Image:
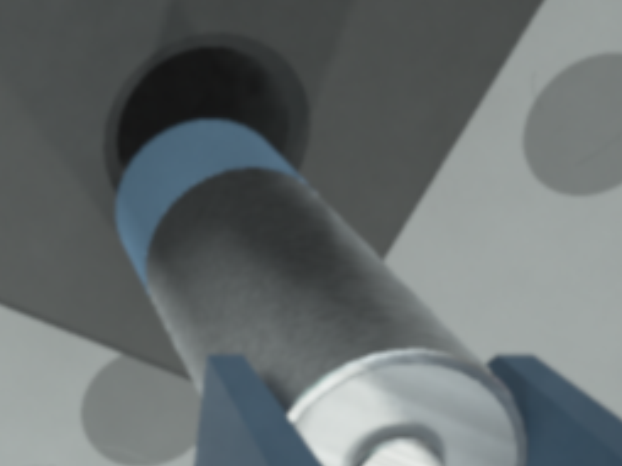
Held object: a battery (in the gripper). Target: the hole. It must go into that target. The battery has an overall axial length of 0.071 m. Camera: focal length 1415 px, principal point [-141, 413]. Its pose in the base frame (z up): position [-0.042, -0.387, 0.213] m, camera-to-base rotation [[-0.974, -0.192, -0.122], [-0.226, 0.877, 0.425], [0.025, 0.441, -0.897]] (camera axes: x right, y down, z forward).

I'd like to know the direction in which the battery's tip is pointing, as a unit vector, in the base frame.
[-0.03, 0.00, -1.00]
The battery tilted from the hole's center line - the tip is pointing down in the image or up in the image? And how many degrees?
0 degrees
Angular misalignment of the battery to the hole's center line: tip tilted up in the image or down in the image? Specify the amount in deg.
0 degrees
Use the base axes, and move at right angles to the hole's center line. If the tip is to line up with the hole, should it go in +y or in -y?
-y
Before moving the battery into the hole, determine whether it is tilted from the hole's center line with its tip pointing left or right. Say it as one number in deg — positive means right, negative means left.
+1
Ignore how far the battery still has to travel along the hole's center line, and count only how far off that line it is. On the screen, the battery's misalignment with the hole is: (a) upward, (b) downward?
(b) downward
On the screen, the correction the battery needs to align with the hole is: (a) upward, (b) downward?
(a) upward
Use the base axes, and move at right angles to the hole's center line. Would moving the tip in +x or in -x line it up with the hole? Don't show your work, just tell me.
+x
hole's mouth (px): [206, 137]
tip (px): [200, 203]
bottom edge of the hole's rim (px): [197, 221]
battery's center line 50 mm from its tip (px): [319, 370]
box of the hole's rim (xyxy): [120, 49, 293, 221]
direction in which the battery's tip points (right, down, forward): [0.00, -0.44, 0.90]
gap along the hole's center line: 3.0 mm
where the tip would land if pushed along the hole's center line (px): [194, 196]
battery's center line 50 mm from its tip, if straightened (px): [333, 372]
